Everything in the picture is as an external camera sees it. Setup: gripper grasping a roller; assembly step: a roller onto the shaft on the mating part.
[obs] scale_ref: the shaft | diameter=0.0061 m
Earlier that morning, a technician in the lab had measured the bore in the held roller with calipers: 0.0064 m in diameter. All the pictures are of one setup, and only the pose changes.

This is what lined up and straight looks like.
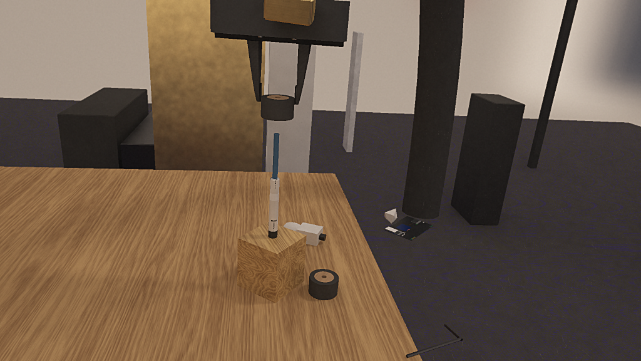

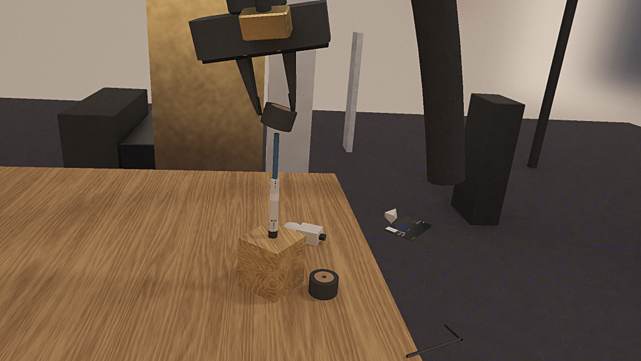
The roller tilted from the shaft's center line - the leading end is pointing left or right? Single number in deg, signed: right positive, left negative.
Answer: -16
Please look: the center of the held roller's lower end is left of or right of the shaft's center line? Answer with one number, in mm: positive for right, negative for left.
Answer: -1.4
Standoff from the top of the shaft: 7.6 mm

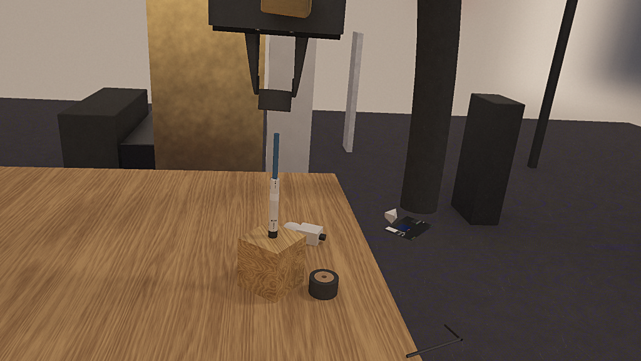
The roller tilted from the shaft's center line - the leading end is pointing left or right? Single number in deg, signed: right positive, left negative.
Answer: -2
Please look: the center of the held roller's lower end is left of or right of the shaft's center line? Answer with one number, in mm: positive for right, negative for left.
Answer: -3.5
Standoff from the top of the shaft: 24.6 mm

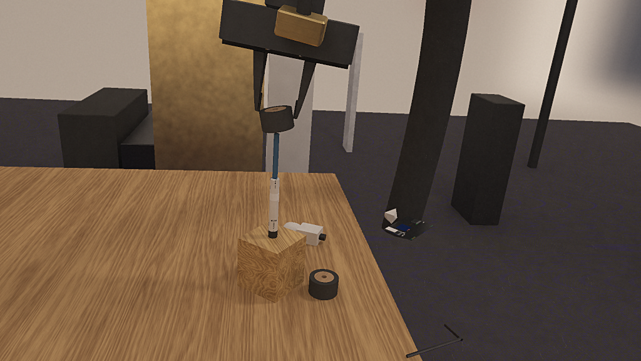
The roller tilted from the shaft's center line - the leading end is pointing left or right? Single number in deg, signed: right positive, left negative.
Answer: 11
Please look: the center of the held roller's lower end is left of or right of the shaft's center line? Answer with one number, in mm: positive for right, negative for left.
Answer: 1.8
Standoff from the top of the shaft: 5.6 mm
